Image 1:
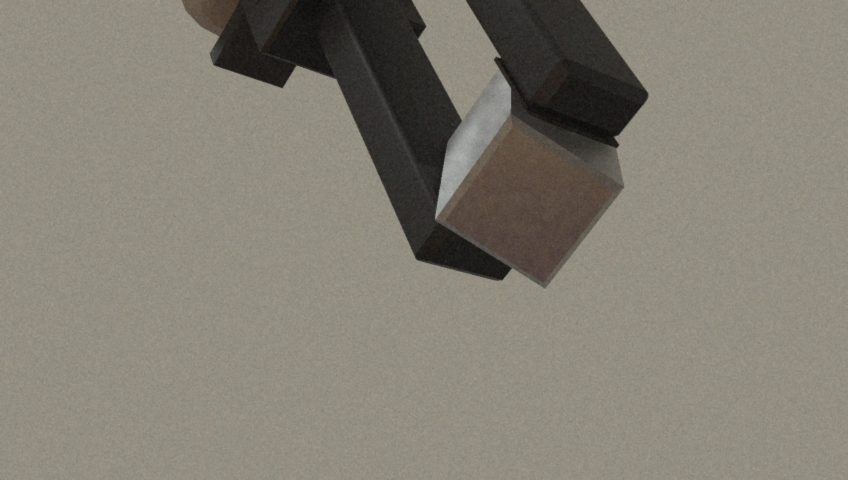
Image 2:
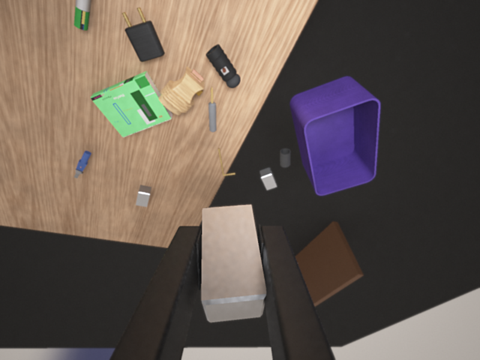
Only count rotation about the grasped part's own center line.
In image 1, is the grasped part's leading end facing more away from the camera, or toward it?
Toward

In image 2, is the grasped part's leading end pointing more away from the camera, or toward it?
Away
